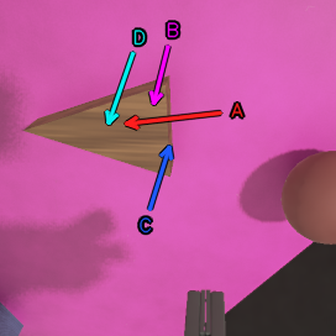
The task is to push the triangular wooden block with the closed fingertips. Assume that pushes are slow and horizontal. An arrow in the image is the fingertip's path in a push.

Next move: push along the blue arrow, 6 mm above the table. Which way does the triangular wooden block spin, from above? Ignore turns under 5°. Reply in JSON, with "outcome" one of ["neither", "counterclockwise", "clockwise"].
{"outcome": "counterclockwise"}
